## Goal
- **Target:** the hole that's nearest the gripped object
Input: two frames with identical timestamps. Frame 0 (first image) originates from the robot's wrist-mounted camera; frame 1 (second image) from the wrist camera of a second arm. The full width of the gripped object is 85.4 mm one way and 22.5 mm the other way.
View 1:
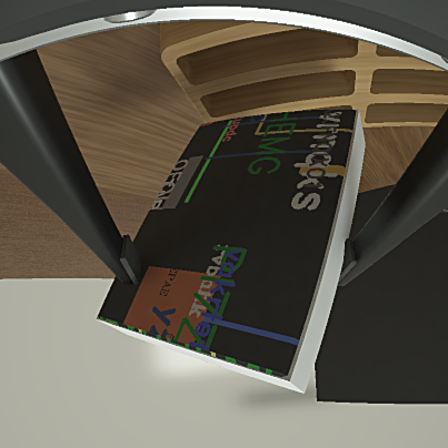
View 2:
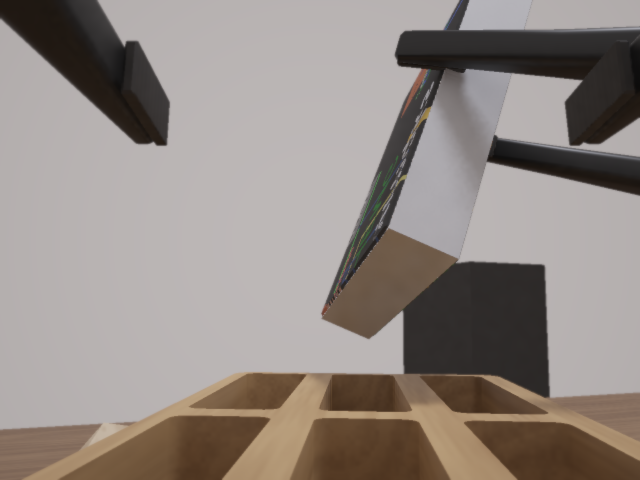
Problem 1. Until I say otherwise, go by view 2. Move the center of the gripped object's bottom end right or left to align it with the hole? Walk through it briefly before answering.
Leading end at (376, 294), hole at (363, 388)
Gap along the axis ≈ 29.6 mm
Pushed straight in, it lands at (376, 386)
Its miss has a component of 13.1 px right
Scale that way ≈ 3.15 px/mm
Offset = 13.1 / 3.15 = 4.2 mm
Answer: left

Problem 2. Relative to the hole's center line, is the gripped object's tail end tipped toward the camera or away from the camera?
away

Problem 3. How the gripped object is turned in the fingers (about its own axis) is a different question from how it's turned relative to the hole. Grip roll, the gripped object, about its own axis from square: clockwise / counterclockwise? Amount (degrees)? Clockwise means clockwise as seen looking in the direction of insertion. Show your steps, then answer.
Across its leading end, its midline runs from (348, 282) to (404, 307)
Square in the fingers, that would run from (347, 289) to (406, 300)
So it's rolled about 29° counterclockwise
Answer: counterclockwise, 29°

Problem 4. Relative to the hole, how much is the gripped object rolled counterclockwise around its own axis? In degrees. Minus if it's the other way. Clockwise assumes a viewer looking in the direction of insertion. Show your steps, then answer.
Across its leading end, its midline runs from (348, 282) to (404, 307)
Matched to the hole, that would run from (347, 285) to (406, 304)
So it's rolled about 13° counterclockwise
Answer: 13

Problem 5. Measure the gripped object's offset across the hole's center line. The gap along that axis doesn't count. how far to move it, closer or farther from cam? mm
closer, 6.6 mm
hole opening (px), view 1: (279, 91)
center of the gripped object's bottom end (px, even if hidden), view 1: (277, 129)
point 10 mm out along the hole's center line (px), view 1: (283, 104)
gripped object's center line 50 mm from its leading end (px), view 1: (246, 200)
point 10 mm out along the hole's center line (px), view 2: (363, 356)
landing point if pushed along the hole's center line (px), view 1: (266, 89)

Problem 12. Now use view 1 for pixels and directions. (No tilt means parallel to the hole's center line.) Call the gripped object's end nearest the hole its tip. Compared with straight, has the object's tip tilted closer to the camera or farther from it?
Farther from the camera.

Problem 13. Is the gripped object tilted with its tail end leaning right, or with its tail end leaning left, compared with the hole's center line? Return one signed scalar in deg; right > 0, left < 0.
-22
